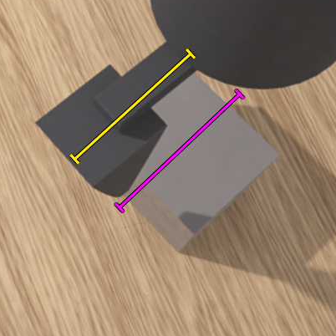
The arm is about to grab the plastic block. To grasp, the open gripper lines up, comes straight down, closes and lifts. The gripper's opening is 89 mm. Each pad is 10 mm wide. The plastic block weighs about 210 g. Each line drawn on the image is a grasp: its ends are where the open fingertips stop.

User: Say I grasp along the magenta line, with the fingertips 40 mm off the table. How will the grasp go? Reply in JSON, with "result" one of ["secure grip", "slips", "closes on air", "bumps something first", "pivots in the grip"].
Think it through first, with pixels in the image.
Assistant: Open fingertips: [119, 207] and [239, 94]
Way in: clear.
The fingers overlap it by 12 mm from their tips.
Width at the pads: 59 mm
Once gripped, the pads press on it head-on.
Weight: about 210 g
Center of mass: [176, 156], 1 mm horizontally from the middle of where it's gripped
The pads can hold that.
Answer: {"result": "secure grip"}
